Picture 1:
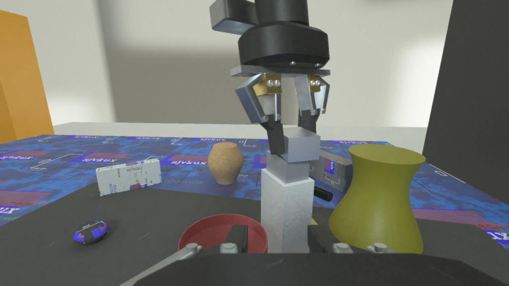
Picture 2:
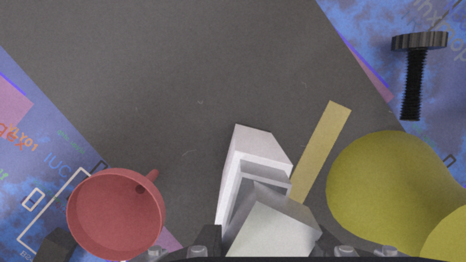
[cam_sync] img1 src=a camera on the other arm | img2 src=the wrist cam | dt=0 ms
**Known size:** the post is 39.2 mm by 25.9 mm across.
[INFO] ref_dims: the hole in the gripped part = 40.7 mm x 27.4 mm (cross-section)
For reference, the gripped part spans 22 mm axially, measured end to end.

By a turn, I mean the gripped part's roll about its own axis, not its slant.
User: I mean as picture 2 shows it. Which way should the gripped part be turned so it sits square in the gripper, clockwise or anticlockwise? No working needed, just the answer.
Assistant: Anticlockwise
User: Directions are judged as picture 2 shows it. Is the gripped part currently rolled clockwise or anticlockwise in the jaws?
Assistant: Clockwise
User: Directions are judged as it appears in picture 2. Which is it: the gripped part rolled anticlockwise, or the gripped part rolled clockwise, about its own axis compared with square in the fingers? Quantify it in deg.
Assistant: 27° clockwise
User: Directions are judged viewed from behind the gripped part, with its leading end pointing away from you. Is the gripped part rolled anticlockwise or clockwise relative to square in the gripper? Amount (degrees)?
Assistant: 27° clockwise
